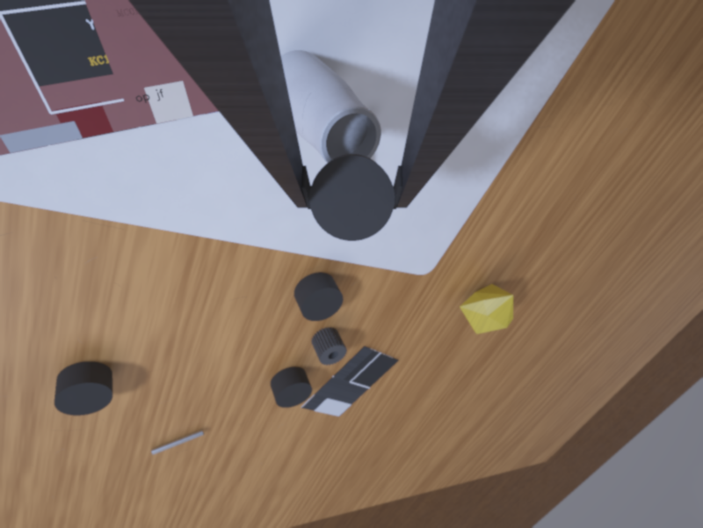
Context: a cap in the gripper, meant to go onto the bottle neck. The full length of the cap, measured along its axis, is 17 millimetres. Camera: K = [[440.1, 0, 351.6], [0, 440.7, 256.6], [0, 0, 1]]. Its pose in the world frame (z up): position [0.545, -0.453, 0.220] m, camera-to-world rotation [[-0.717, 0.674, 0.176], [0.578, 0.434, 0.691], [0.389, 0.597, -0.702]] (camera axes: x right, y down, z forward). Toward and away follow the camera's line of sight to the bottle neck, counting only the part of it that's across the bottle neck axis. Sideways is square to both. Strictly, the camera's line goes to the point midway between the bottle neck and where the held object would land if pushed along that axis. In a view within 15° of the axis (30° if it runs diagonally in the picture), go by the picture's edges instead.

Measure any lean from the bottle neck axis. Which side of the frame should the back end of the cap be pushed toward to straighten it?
Right
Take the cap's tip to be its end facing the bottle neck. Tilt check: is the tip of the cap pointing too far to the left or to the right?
right
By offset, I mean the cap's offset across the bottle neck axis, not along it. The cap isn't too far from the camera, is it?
Yes, it is.
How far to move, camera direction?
12.1 mm toward the camera.
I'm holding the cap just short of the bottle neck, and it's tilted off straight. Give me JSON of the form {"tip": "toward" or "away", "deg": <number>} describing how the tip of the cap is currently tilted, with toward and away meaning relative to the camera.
{"tip": "away", "deg": 33}
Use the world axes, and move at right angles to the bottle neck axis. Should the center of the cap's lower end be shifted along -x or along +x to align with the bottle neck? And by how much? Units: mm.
-x, 14.3 mm
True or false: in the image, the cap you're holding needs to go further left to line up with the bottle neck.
False
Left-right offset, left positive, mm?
13.5 mm
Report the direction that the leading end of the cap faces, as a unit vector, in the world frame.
[-0.01, 0.55, -0.83]
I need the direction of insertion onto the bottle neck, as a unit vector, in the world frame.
[0.00, 0.00, -1.00]
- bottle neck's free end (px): (351, 140)
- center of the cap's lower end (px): (352, 193)
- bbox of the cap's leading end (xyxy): [313, 154, 390, 231]
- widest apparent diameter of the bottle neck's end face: 65 px
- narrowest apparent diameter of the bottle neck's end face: 54 px
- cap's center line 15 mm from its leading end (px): (352, 198)
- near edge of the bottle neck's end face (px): (333, 117)
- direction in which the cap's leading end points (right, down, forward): [0.00, -0.26, 0.97]
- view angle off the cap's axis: 7 degrees
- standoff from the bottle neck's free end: 10.1 mm
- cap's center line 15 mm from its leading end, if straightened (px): (367, 213)
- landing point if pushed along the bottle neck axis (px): (342, 181)
